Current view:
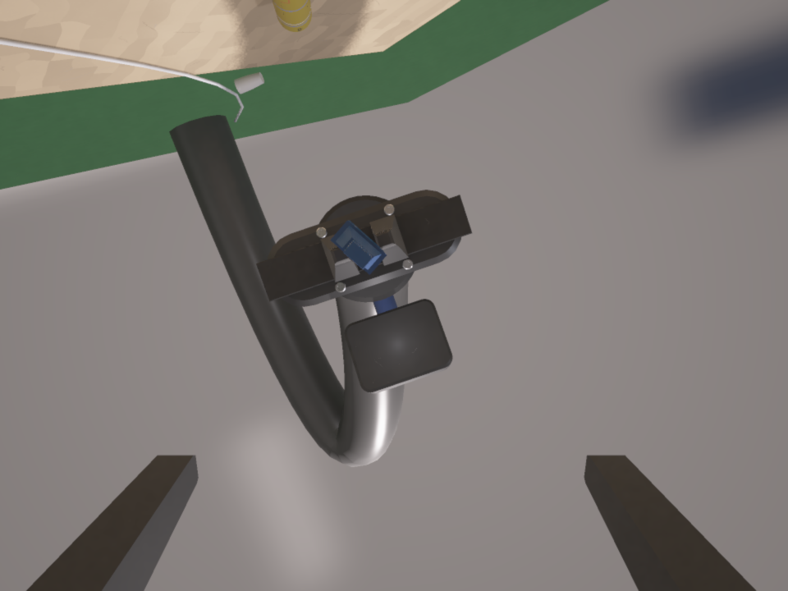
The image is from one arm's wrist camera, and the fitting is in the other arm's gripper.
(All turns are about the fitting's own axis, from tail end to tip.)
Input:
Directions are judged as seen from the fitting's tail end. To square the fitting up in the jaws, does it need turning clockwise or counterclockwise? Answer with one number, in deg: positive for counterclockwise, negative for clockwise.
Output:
30
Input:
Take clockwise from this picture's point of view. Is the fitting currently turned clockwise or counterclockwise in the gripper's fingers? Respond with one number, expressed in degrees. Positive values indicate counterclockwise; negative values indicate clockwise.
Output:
30
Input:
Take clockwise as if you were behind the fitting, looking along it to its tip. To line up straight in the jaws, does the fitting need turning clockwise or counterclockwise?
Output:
counterclockwise
